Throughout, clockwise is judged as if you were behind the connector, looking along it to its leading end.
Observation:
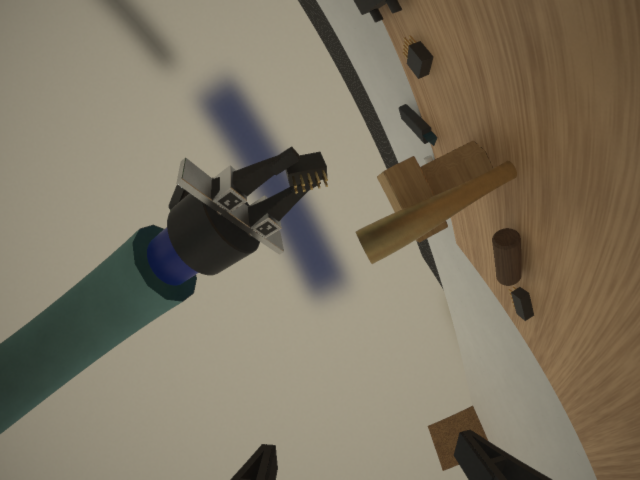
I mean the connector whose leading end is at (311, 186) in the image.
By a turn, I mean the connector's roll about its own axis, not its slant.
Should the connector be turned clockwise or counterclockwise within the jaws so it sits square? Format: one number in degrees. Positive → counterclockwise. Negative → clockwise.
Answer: -28
